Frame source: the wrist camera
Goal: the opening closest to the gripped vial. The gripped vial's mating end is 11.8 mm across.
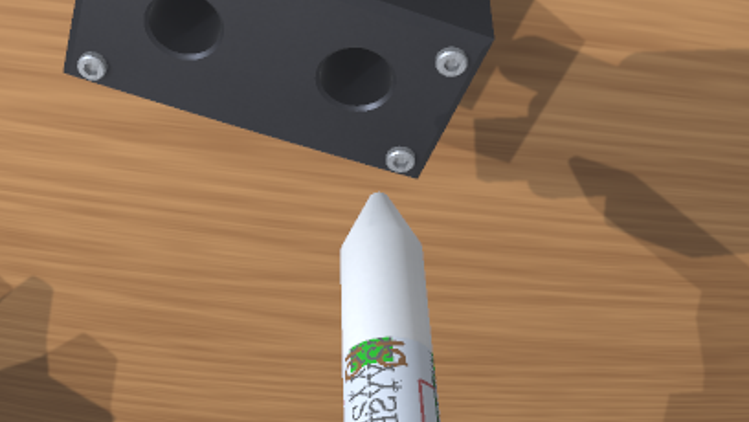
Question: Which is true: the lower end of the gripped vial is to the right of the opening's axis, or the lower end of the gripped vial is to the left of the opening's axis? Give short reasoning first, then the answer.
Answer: Tip at (378,198), opening at (355,79)
Gap along the axis ≈ 23.5 mm
Pushed straight in, it lands at (382,101)
Its miss has a component of 28.1 px to the right
Scale that way ≈ 5.89 px/mm
Offset = 28.1 / 5.89 = 4.8 mm
Answer: Right

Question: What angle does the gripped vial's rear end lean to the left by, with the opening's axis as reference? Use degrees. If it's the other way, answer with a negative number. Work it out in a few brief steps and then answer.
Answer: Tip at (378,198)
30 mm back along its center line: (388,367)
If it were straight, that would be at (374,363)
The difference has a component of 14.3 px to the right
At about 7.79 px/mm, that's 14.3 / 7.79 = 1.8 mm
Its rear end leans asin(1.8 / 30) = 3° that way, so its tip points to the left
Answer: -3

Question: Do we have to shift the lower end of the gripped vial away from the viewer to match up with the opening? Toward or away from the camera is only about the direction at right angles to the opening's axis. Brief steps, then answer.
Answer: Tip at (378,198), opening at (355,79)
Gap along the axis ≈ 23.5 mm
Pushed straight in, it lands at (382,101)
Its miss has a component of 19.4 px away from the viewer
Scale that way ≈ 4.64 px/mm
Offset = 19.4 / 4.64 = 4.2 mm
Answer: No

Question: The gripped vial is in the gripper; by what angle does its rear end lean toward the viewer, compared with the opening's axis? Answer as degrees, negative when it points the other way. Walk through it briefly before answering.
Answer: If it were straight, the gripped vial would be seen about 45° from end-on
It's seen about 47° from end-on
Its rear end leans 47 - 45 = 2° away from the viewer, so its tip points toward the viewer
Answer: -2
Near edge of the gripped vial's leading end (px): (379,192)
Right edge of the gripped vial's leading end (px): (388,198)
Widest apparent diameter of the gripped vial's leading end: 19 px
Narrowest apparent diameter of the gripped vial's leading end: 13 px
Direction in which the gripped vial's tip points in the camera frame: [-0.13, -0.64, 0.75]
